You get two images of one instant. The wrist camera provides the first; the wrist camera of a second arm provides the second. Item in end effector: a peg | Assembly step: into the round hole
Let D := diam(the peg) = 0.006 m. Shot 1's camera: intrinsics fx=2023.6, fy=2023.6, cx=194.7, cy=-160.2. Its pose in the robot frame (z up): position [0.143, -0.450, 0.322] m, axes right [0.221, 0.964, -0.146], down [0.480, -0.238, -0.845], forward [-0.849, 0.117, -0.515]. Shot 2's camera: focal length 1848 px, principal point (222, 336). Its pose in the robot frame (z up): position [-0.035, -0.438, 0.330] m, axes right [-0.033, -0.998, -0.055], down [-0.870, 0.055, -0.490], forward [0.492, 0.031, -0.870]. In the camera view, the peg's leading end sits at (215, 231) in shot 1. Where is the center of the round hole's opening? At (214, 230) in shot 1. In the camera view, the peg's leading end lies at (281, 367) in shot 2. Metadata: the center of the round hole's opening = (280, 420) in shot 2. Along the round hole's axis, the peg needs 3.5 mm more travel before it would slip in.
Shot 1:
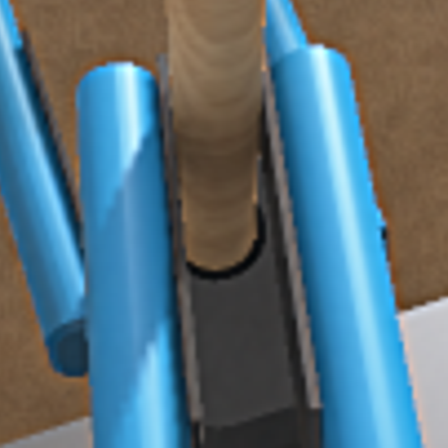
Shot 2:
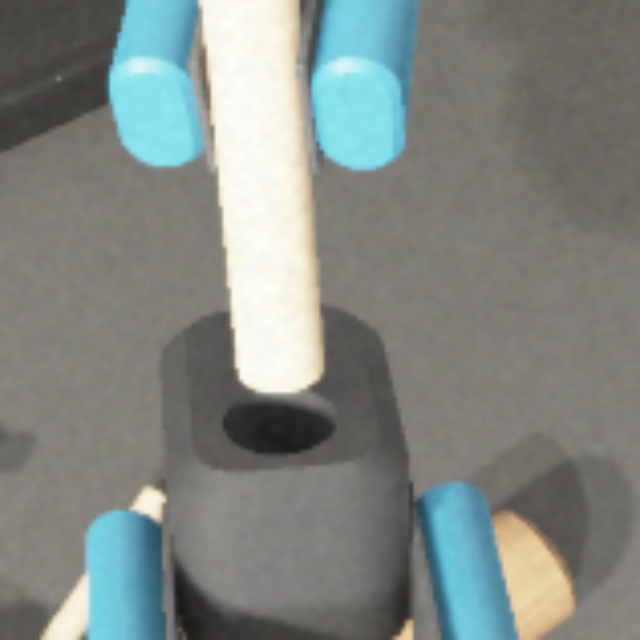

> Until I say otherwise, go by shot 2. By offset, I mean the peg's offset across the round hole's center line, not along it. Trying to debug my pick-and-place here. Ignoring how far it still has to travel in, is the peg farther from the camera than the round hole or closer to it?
Farther
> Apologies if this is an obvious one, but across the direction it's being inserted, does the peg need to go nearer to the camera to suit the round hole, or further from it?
nearer
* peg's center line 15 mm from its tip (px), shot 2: (265, 180)
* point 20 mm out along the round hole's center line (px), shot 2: (265, 170)
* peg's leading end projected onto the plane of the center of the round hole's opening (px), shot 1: (215, 248)
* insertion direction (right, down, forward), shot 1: [0.03, 0.53, 0.85]
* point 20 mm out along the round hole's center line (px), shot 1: (208, 125)
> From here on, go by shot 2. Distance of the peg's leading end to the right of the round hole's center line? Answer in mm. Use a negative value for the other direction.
0.3
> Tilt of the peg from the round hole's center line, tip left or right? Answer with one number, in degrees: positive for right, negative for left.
1
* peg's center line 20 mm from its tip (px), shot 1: (215, 121)
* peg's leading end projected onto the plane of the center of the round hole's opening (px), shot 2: (283, 408)
